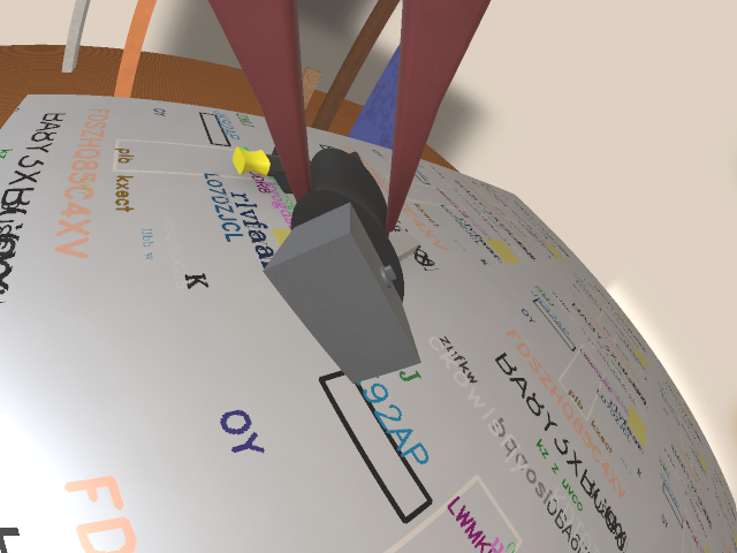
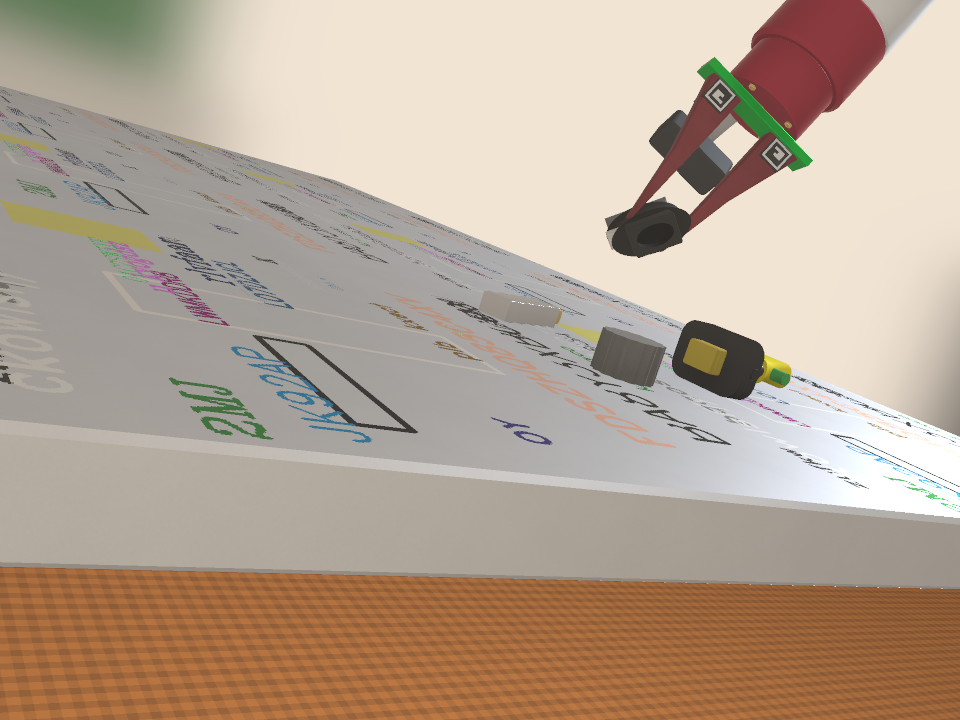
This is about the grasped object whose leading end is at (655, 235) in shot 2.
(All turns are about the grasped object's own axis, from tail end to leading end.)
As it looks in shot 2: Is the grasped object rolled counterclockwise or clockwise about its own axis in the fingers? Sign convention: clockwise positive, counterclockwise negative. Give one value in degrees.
26
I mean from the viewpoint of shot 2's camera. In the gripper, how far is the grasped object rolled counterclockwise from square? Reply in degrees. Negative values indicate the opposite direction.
-26
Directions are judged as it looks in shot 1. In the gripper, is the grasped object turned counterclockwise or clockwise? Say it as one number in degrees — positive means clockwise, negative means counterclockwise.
-26
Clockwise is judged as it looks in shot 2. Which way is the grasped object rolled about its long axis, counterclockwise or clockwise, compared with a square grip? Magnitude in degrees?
26° clockwise
